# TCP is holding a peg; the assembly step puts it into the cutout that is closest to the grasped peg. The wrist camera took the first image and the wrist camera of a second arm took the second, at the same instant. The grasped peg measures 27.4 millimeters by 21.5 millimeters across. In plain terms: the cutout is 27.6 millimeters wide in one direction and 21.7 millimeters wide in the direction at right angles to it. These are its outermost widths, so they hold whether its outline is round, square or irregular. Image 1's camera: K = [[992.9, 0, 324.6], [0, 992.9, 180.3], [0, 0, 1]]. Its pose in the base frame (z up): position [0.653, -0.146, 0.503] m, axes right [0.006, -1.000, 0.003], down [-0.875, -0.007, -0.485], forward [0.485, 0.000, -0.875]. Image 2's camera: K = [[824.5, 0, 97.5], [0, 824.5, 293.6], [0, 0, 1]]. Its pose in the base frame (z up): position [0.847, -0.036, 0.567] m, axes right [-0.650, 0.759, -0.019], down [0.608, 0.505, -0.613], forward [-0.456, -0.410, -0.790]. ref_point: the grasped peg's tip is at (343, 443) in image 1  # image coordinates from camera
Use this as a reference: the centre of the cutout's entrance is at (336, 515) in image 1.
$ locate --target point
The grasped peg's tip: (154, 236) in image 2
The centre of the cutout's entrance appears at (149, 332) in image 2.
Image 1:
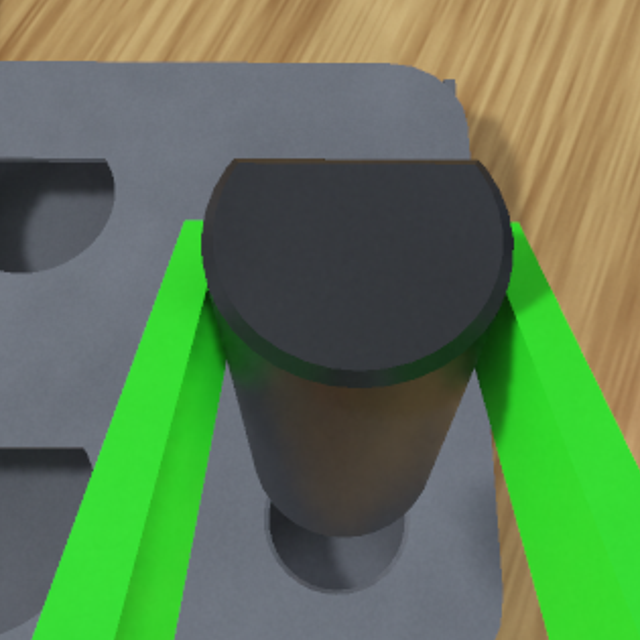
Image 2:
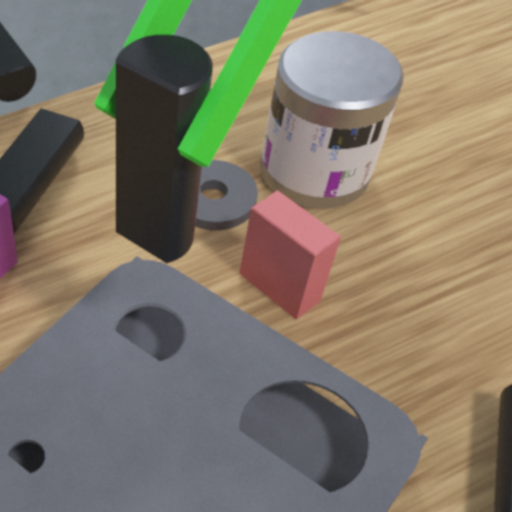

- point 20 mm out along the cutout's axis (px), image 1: (338, 495)
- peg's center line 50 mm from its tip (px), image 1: (351, 325)
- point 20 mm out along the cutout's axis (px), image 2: (151, 302)
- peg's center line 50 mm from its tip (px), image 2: (160, 125)
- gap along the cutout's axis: 57.5 mm
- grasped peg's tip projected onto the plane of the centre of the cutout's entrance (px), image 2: (149, 332)
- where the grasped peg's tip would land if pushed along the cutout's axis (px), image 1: (337, 515)
